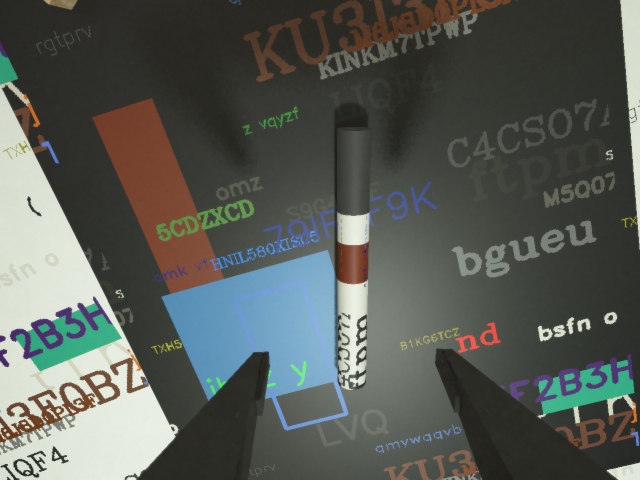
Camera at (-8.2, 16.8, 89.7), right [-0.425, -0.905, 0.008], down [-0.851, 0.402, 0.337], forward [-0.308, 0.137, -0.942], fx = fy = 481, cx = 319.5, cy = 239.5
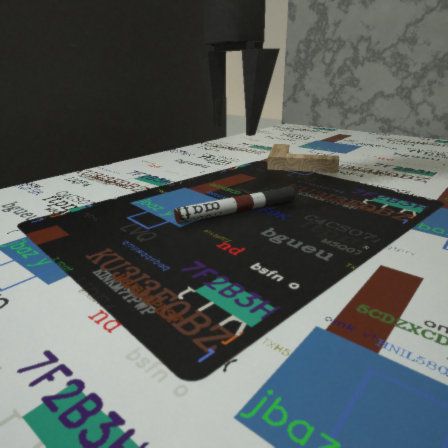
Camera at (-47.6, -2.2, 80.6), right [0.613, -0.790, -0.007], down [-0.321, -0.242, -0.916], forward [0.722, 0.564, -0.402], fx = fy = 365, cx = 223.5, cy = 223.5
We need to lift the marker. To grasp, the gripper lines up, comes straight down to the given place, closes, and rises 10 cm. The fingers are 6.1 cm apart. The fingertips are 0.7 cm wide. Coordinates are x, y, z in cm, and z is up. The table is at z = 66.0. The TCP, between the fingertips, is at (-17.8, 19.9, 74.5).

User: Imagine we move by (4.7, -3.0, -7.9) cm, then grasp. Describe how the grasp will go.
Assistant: It's held firmly, and lifts cleanly.

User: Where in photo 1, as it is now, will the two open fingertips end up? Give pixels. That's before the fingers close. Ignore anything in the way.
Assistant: (294, 167) and (420, 165)

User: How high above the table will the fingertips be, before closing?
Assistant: 0.7 cm
